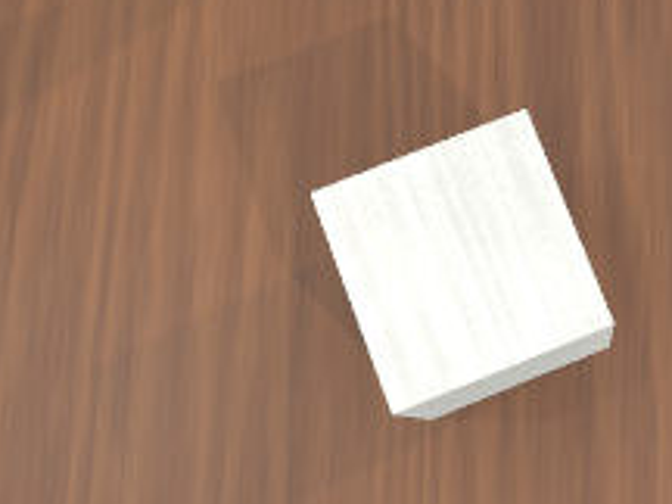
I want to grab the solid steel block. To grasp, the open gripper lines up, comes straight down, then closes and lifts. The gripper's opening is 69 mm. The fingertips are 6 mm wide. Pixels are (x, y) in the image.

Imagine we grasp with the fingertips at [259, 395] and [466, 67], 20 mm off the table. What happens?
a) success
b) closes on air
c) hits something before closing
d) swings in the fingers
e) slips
e
